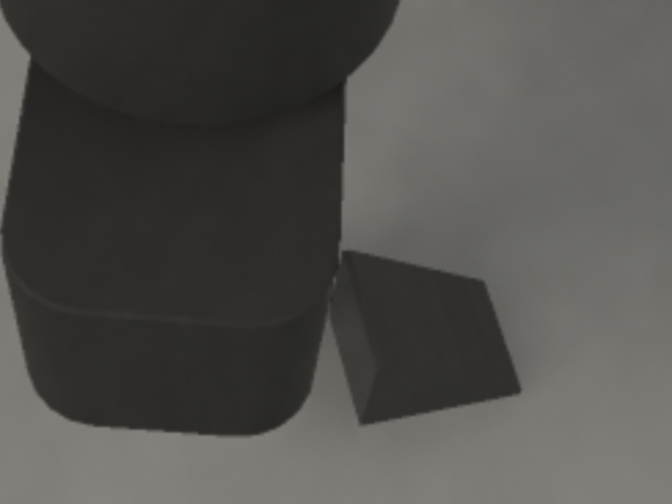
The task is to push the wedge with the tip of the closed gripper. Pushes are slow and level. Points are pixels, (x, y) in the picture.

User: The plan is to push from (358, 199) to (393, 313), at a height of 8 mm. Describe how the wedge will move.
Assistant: It slides along with almost no turn.
